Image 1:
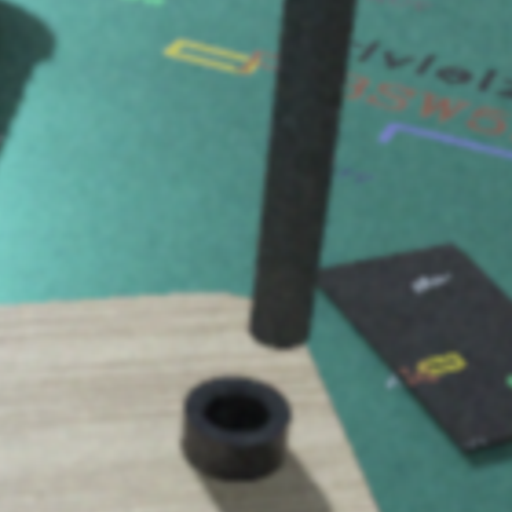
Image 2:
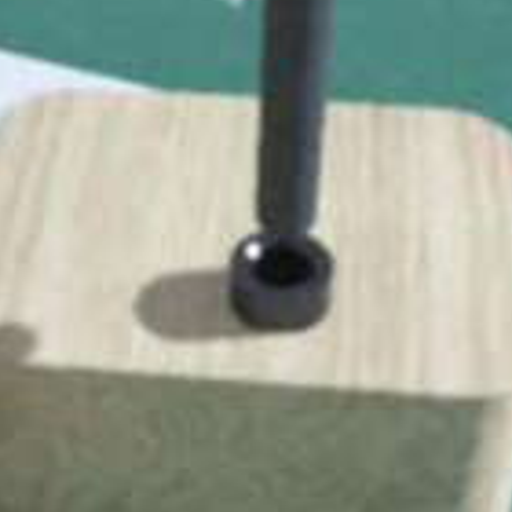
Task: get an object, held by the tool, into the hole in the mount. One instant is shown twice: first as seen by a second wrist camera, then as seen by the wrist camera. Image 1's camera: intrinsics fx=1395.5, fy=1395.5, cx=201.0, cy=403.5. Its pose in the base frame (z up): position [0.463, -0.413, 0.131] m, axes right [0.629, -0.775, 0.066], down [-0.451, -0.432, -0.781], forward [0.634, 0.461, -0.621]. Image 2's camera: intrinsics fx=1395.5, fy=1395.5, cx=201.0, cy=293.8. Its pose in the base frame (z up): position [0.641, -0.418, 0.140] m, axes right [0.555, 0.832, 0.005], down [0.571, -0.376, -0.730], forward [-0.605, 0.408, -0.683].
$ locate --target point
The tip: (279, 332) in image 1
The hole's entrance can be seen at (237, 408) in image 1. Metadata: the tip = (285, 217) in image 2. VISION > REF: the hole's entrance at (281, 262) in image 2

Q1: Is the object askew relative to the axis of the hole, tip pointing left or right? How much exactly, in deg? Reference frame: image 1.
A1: 0 deg
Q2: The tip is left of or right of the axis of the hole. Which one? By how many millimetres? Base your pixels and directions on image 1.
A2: 3.2 mm right
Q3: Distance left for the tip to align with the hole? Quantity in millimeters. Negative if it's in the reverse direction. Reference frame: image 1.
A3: +3.2
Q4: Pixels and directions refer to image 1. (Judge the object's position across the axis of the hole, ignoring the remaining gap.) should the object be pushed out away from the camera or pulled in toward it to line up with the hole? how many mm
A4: pulled in toward the camera, 1.2 mm
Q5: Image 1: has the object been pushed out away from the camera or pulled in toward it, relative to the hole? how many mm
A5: pushed out away from the camera, 1.2 mm
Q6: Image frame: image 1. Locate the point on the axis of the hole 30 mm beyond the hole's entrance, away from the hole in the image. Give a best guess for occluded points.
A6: (265, 143)
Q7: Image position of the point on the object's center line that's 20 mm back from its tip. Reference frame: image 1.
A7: (301, 149)
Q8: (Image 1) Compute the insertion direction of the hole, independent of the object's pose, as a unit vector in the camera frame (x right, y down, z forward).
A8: [-0.07, 0.78, 0.62]
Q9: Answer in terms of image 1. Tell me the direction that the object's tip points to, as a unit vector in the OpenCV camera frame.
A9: [-0.07, 0.78, 0.62]
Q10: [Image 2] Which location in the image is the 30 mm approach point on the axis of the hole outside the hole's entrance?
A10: (296, 14)
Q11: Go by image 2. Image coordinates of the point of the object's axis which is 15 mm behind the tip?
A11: (293, 90)
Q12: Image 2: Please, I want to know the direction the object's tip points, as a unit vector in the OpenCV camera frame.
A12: [-0.01, 0.73, 0.68]
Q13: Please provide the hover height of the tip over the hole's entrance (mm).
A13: 9.1
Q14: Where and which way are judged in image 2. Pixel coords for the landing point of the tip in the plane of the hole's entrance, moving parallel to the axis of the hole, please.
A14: (281, 285)
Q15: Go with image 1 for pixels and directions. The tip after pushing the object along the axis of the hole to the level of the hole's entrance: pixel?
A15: (270, 404)
